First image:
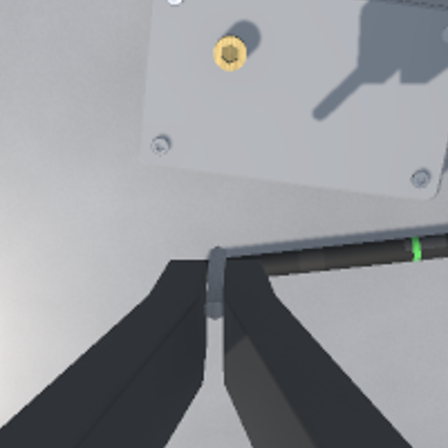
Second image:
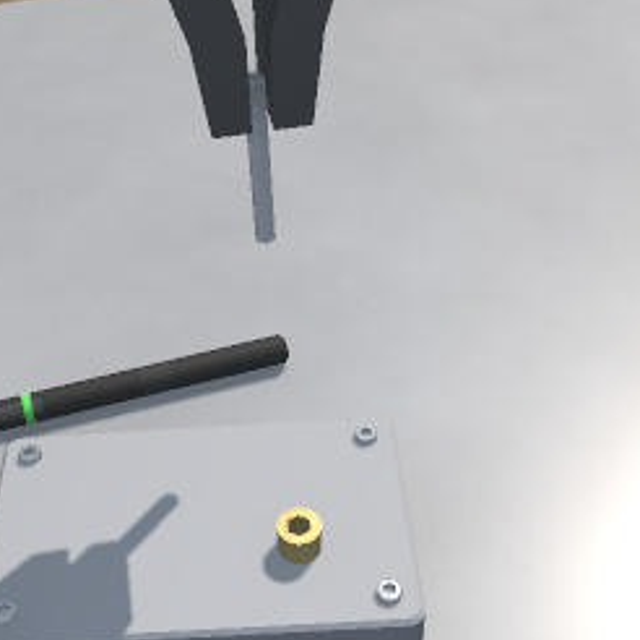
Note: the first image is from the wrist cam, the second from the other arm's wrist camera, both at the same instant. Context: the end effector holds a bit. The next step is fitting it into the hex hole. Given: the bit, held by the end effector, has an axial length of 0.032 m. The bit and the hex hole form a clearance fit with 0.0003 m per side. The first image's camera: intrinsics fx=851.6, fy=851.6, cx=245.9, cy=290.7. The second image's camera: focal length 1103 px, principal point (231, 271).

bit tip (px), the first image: (218, 254)
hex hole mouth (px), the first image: (230, 54)
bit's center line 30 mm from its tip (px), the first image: (215, 307)
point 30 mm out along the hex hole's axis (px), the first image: (227, 70)
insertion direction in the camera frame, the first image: [0.00, -0.36, 0.93]
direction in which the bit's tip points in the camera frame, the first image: [-0.02, -0.34, 0.94]
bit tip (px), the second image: (265, 238)
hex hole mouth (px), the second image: (298, 525)
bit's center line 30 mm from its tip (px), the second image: (254, 86)
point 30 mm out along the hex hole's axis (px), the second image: (293, 398)
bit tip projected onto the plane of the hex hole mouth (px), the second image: (273, 374)
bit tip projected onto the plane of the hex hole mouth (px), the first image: (222, 209)
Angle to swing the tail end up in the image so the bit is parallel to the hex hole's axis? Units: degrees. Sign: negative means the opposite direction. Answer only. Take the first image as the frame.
-1.4
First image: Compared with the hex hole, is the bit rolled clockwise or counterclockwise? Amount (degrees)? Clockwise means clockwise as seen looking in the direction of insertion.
Hard to tell from this view: probably between 3.0 degrees clockwise and 28.0 degrees counterclockwise. A closer look or another angle would help.
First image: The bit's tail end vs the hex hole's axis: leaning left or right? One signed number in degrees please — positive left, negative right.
-0.8
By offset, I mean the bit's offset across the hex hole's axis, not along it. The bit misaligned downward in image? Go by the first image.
Yes
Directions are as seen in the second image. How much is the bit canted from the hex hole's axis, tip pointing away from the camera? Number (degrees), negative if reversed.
+1.5
